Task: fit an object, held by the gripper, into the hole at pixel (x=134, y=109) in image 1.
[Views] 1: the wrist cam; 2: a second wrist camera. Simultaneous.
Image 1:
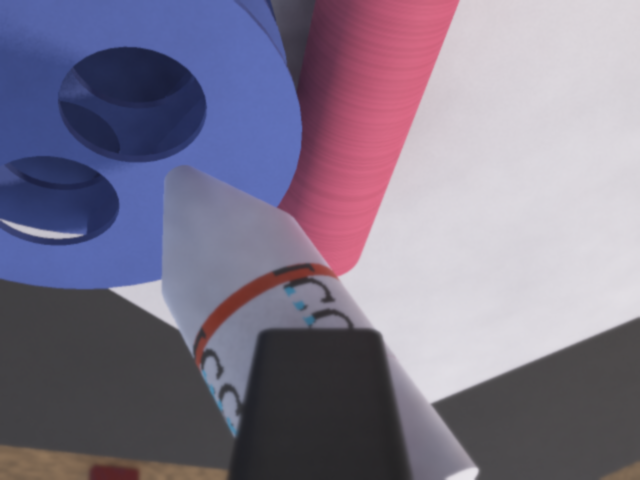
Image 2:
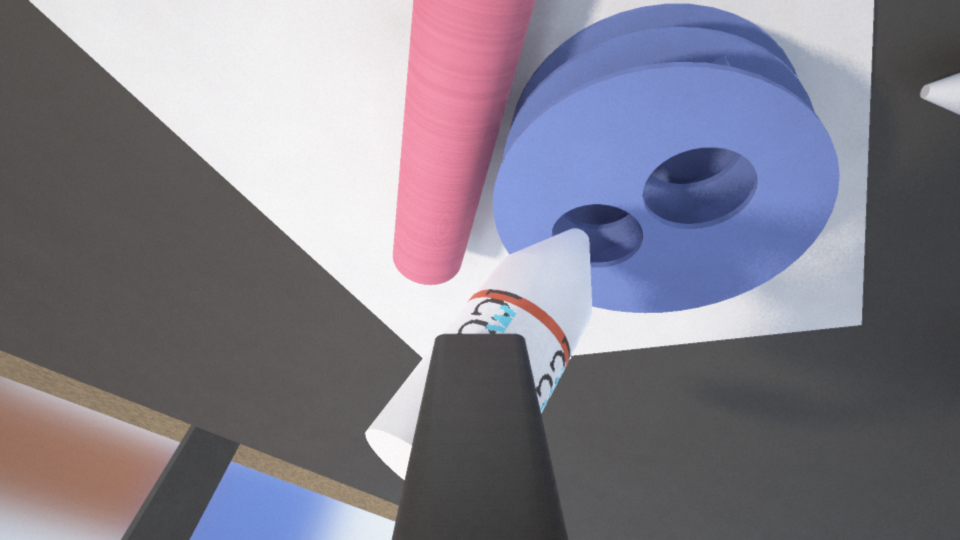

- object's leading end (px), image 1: (180, 178)
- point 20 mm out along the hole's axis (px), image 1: (135, 181)
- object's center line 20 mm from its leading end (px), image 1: (224, 249)
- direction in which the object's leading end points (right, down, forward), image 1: [-0.51, -0.68, 0.52]
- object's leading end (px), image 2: (577, 238)
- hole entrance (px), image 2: (595, 238)
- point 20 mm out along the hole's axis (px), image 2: (593, 288)
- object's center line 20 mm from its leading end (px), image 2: (547, 285)
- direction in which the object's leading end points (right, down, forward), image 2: [0.51, -0.63, 0.58]
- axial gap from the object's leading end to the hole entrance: 10.6 mm
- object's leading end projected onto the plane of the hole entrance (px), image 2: (579, 212)
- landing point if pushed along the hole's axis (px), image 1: (177, 142)
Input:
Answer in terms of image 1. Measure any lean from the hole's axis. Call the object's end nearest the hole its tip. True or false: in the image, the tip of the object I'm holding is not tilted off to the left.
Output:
False
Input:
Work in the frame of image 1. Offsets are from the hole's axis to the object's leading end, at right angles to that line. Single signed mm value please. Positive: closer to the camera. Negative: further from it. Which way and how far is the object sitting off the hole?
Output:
-8.3
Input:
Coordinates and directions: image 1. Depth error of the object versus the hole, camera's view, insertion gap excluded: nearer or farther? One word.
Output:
farther
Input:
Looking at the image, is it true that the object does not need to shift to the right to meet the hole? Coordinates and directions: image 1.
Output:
Yes
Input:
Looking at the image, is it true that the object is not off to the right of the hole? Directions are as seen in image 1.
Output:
No
